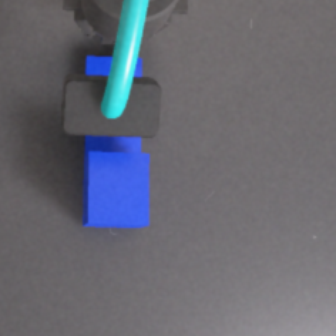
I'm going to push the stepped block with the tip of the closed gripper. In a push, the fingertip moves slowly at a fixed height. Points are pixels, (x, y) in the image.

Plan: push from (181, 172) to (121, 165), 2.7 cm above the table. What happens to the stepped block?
It slides along with almost no turn.
